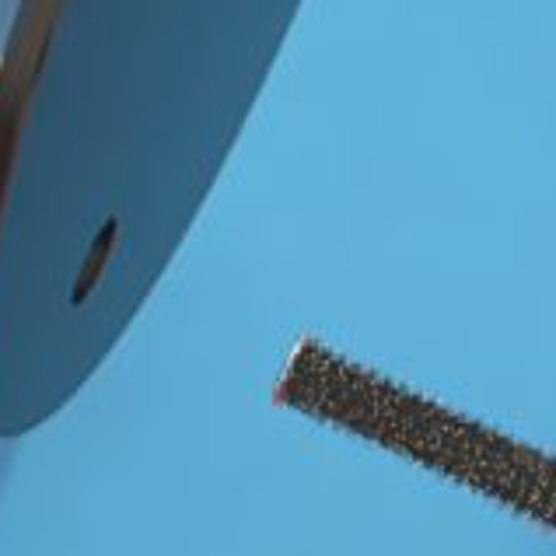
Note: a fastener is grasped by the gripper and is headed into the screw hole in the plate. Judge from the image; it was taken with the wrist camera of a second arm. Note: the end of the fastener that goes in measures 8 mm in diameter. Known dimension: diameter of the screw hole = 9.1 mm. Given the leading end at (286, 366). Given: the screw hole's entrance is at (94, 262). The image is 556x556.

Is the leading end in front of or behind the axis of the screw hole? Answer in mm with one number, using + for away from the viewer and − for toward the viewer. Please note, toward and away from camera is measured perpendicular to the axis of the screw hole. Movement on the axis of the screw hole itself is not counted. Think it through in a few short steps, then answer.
Leading end at (286, 366), screw hole at (94, 262)
Gap along the axis ≈ 20.4 mm
Pushed straight in, it lands at (93, 275)
Its miss has a component of 4.9 px away from the viewer
Scale that way ≈ 2.15 px/mm
Offset = 4.9 / 2.15 = 2.3 mm
Answer: 2.3

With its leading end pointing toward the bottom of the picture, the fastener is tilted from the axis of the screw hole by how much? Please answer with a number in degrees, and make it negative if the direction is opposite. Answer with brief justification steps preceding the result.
Leading end at (286, 366)
20 mm back along its center line: (481, 459)
If it were straight, that would be at (481, 459)
The difference has a component of 0.7 px toward the top of the picture
At about 10.97 px/mm, that's 0.7 / 10.97 = 0.1 mm
Its tail end leans asin(0.1 / 20) = 0° that way
Answer: 0

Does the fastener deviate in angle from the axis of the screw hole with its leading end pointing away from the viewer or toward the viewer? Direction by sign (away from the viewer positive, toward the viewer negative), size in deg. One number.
0
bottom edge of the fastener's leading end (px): (268, 404)
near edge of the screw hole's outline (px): (85, 257)
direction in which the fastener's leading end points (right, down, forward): [-0.89, -0.44, 0.14]
